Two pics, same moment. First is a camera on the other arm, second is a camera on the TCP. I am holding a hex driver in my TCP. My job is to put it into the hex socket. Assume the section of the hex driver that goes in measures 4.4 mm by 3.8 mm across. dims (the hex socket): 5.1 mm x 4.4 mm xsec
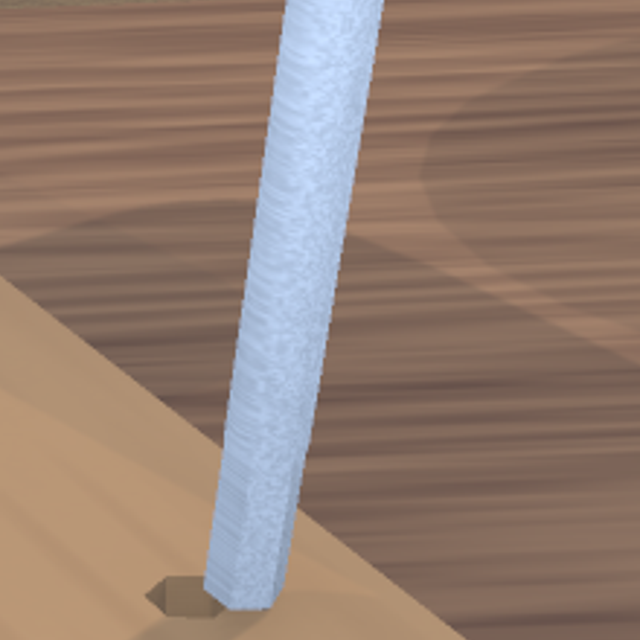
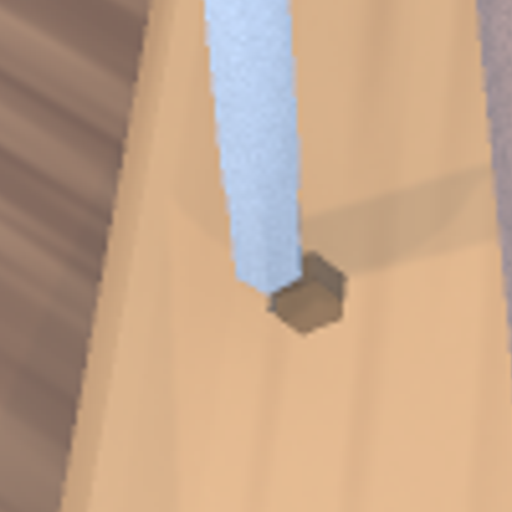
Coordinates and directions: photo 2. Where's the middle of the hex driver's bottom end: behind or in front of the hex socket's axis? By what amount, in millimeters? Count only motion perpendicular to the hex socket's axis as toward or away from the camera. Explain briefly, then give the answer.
Photo 2: leading end at [268, 261], hex socket at [307, 292]
Photo 1: leading end at [242, 591], hex socket at [190, 596]
Let g be the gap along the axis, d the offset away from photo 2's camera, and s the offset to the right in photo 2
s ≈ -2.0 mm
In photo 2 it looks 2.0 mm out along the axis: 0.33 g + 0.94 d + 0.02 s = 2.0
In photo 1 it looks 0.4 mm out along the axis: 0.86 g - 0.34 d - 0.39 s = 0.4
Solving: g = 0.4 mm, d = 2.0 mm
Answer: 2.0 mm behind

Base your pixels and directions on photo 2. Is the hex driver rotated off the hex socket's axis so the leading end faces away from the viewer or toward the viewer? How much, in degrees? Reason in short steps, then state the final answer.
If it were straight, the hex driver would be seen about 20° from end-on
It's seen about 27° from end-on
Its top leans 27 - 20 = 7° away from the viewer, so its leading end points toward the viewer
Answer: 7° toward

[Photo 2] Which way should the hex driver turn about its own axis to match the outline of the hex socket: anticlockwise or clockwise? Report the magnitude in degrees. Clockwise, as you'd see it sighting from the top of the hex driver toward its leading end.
9° clockwise

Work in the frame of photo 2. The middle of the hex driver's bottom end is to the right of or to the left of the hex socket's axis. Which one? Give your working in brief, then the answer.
Leading end at [268, 261], hex socket at [307, 292]
Gap along the axis ≈ 0.4 mm
Pushed straight in, it lands at [268, 264]
Its miss has a component of 33.9 px to the left
Scale that way ≈ 16.93 px/mm
Offset = 33.9 / 16.93 = 2.0 mm
Answer: left
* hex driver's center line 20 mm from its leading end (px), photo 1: [291, 276]
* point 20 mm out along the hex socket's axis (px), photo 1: [207, 262]
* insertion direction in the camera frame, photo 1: [0.05, 0.84, 0.55]
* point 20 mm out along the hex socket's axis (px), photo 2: [290, 162]
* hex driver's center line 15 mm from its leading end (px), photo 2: [257, 132]
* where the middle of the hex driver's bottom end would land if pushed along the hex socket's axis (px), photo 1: [242, 597]
